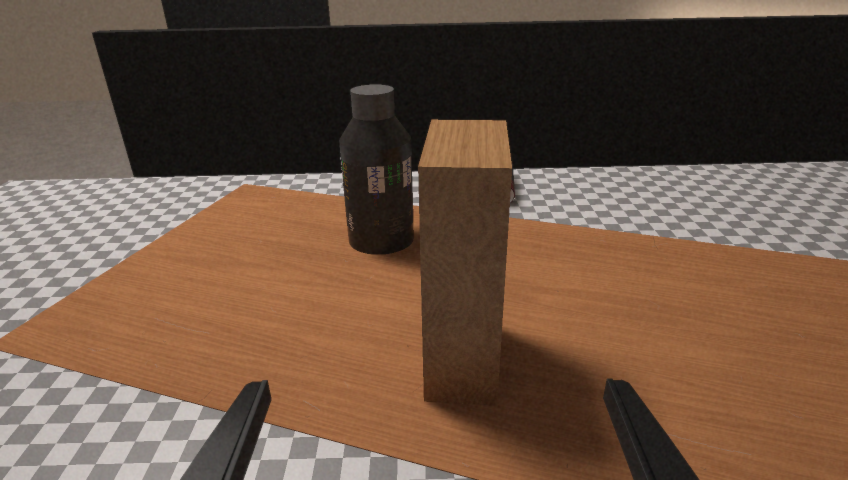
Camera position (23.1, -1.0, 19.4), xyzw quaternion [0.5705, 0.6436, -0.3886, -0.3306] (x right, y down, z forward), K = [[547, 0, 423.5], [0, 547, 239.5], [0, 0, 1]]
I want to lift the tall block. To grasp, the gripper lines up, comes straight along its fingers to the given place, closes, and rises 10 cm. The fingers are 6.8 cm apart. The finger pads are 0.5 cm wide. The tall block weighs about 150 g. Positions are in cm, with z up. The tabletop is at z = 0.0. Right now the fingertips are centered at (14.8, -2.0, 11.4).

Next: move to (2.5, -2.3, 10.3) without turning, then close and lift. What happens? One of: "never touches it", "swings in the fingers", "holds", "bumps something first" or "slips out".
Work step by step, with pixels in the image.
Open fingertips: (379, 193) and (545, 191)
Their height above the table: 10.3 cm
Way in: clear.
The fingers overlap it by 1.6 cm from their tips.
Width at the pads: 3.5 cm
Once gripped, the pads press on it head-on.
Weight: about 150 g
Center of mass: (464, 262)
The pads can hold that.
Answer: holds

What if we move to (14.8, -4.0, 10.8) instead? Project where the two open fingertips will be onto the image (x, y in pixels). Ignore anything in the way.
(182, 402) and (500, 401)

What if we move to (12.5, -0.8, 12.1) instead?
(349, 300) and (644, 297)

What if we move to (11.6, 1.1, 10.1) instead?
(439, 345) and (703, 343)

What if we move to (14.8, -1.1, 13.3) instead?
(301, 315) and (670, 313)

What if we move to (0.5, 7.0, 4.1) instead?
(587, 303) and (731, 302)

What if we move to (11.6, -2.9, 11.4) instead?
(284, 295) and (548, 293)
